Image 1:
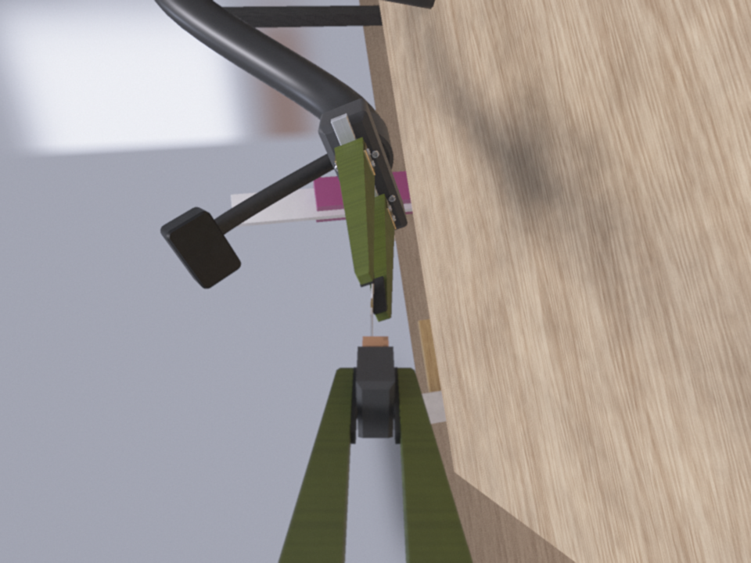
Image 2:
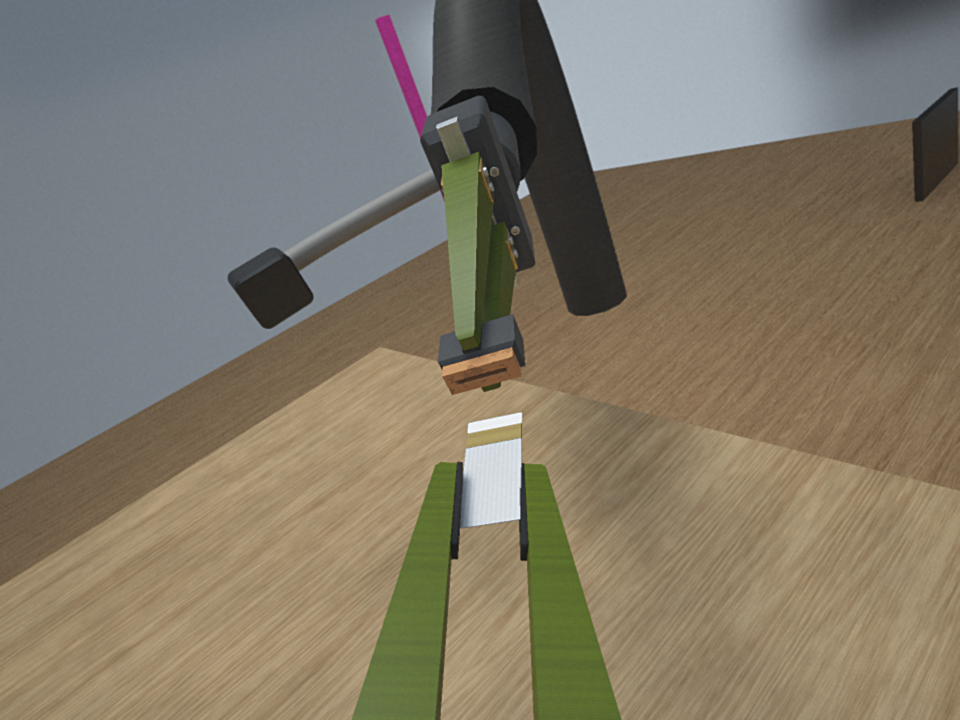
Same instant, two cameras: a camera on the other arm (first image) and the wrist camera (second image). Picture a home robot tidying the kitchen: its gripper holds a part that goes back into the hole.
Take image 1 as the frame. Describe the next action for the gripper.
Swing the part's back end 4° away from the camera, pivoting on its leading end. Shift the part 1.7 mm right and 5.2 mm towards the camera. Then slide it straight in.
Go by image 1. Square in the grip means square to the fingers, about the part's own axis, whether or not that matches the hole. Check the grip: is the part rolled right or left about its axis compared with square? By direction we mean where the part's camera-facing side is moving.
right
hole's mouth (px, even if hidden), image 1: (375, 361)
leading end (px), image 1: (371, 329)
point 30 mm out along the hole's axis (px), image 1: (375, 310)
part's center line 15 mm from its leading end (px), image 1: (372, 305)
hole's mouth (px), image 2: (481, 376)
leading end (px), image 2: (495, 418)
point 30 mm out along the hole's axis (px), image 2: (480, 441)
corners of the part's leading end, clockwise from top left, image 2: (468, 423), (521, 412), (522, 414), (469, 425)
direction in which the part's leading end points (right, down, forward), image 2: [0.07, -0.65, 0.76]
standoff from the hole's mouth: 24.0 mm
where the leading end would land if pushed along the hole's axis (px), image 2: (494, 368)
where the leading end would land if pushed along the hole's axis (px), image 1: (370, 371)
